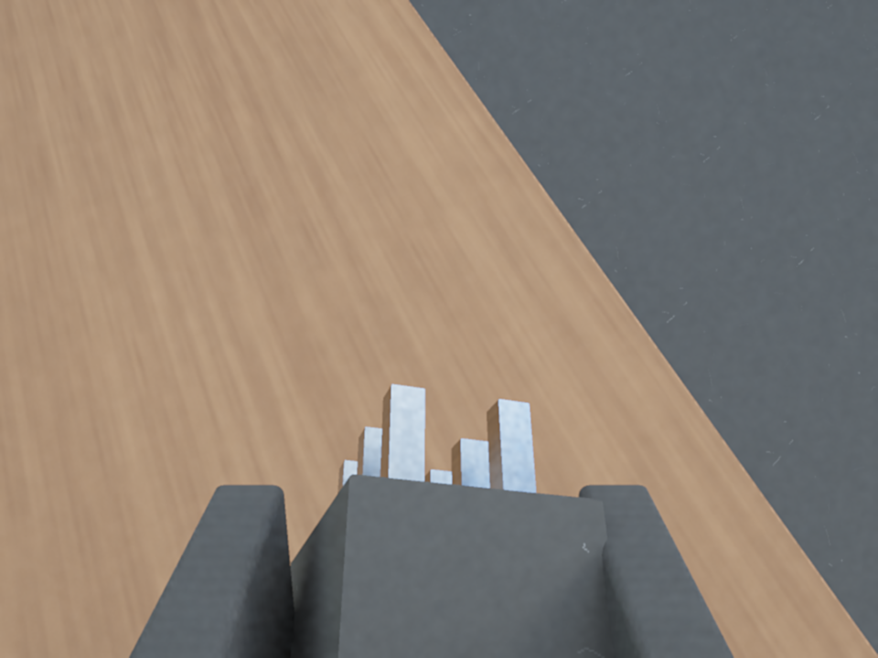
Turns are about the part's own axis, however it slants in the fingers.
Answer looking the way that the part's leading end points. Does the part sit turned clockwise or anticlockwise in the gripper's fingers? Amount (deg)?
clockwise, 18 degrees
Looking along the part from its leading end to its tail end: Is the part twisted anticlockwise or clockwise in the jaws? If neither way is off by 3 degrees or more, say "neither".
anticlockwise
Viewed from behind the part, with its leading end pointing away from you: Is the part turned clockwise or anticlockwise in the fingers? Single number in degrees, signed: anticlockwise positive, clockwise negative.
-18
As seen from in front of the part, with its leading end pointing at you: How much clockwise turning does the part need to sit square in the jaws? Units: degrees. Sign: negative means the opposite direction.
18
